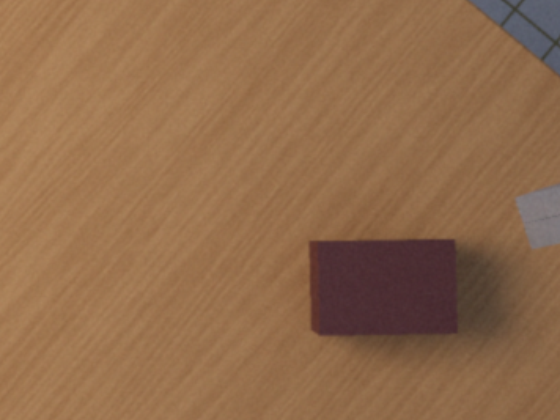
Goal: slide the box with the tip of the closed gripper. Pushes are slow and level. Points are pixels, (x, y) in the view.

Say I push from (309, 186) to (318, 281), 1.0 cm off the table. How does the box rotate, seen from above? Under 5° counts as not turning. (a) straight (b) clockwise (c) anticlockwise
c
